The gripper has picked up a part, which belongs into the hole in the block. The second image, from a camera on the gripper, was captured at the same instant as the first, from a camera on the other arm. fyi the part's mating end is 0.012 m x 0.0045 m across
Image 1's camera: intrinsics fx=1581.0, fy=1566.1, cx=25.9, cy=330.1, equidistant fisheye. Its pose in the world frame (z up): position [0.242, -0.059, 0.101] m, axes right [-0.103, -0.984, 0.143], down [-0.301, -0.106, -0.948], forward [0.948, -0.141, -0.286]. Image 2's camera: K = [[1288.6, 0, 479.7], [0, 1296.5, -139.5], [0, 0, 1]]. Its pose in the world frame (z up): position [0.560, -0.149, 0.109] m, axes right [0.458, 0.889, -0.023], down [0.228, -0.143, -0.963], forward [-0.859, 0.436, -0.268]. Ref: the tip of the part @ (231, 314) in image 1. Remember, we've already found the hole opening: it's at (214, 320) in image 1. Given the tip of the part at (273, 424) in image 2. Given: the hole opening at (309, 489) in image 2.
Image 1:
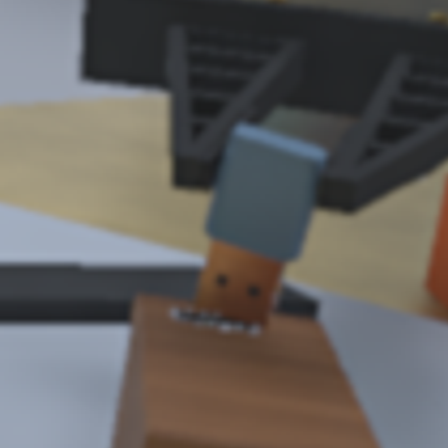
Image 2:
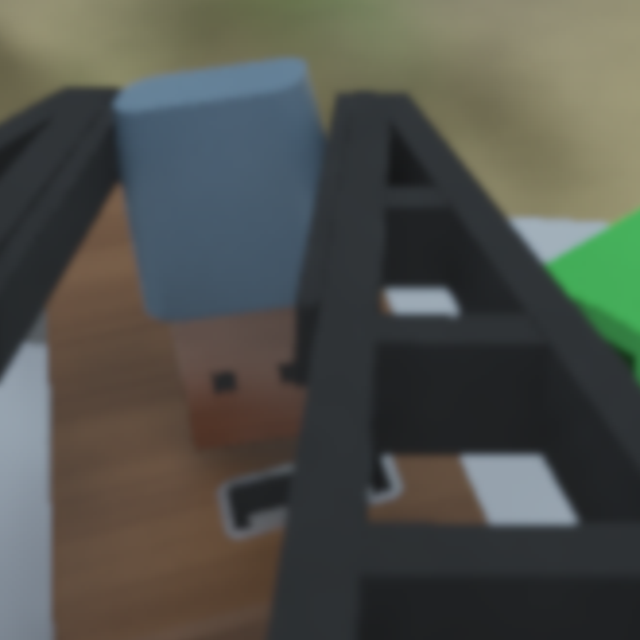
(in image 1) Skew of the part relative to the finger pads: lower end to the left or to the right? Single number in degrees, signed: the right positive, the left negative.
-10
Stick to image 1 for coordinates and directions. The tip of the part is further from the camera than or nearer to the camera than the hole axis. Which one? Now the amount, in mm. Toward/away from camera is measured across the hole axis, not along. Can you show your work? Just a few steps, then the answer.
Image 1: lower end at (231, 314), hole at (214, 320)
Image 2: lower end at (273, 424), hole at (309, 489)
Let g be the gap along the axis, d the offset away from image 1's camera, and s the offset to the right in image 1
s ≈ 2.5 mm
In image 1 it looks 1.4 mm out along the axis: 0.97 g + 0.26 d = 1.4
In image 2 it looks 5.1 mm out along the axis: 0.76 g - 0.65 d - 0.02 s = 5.1
Solving: g = 2.7 mm, d = -4.7 mm
So: Nearer, 4.7 mm
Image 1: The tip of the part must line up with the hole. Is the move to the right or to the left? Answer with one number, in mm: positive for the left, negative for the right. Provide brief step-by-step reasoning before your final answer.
Lower end at (231, 314), hole at (214, 320)
Gap along the axis ≈ 2.7 mm
Pushed straight in, it lands at (228, 330)
Its miss has a component of 15.4 px to the right
Scale that way ≈ 6.29 px/mm
Offset = 15.4 / 6.29 = 2.4 mm
So: 2.4
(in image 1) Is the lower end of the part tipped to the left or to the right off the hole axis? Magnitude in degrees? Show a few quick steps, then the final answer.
Lower end at (231, 314)
20 mm back along its center line: (265, 197)
If it were straight, that would be at (254, 191)
The difference has a component of 11.8 px to the right
At about 6.52 px/mm, that's 11.8 / 6.52 = 1.8 mm
Its rear end leans asin(1.8 / 20) = 5° that way, so its lower end points to the left
So: Left, 5°
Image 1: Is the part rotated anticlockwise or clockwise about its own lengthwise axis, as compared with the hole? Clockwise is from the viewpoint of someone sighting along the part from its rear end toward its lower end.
Clockwise
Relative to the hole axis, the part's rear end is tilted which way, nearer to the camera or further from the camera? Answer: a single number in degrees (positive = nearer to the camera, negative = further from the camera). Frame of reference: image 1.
6
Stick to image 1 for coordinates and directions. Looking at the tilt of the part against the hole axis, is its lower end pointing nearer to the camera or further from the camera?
Further
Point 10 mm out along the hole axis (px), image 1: (225, 260)
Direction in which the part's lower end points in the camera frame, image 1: [-0.21, 0.90, 0.39]
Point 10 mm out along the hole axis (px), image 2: (302, 379)
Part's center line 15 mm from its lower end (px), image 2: (242, 253)
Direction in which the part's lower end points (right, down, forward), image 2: [0.13, 0.97, 0.19]
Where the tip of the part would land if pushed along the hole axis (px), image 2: (275, 453)
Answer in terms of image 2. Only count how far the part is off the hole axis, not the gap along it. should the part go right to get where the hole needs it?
yes
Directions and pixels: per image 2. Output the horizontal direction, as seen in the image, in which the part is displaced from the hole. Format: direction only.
left
